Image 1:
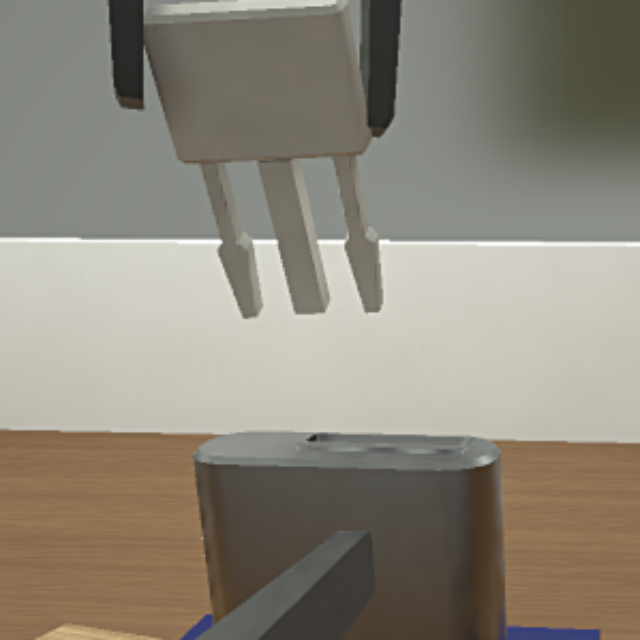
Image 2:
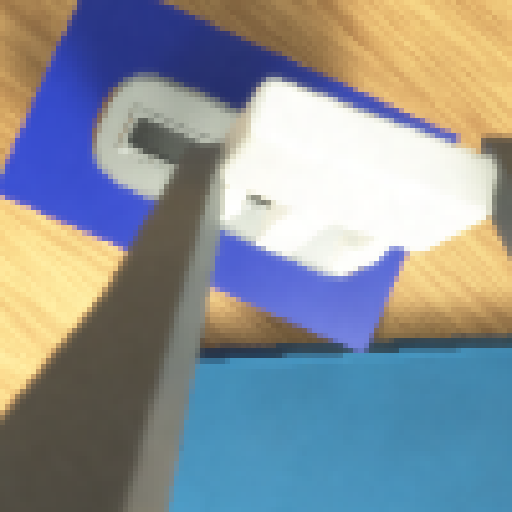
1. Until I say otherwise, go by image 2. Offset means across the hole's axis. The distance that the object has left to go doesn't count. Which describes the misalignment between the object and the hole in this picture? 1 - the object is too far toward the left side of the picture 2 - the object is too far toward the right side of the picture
2
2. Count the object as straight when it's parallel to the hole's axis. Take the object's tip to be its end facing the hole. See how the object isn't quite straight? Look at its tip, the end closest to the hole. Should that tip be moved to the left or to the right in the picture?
Right
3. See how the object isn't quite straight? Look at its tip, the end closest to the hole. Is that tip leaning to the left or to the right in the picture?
Left
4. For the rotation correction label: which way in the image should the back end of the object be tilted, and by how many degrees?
Left, 9°
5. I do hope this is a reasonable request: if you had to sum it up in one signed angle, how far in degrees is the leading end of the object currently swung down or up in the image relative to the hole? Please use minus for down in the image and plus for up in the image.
-17°
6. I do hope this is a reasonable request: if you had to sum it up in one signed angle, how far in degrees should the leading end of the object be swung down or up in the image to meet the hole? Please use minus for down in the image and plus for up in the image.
+17°
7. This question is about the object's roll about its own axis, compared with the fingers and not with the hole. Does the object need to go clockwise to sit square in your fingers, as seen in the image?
No
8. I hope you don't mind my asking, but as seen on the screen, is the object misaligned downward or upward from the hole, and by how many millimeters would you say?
Downward, 10.8 mm
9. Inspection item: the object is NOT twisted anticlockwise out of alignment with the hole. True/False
False
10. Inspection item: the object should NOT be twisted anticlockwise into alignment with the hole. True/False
True
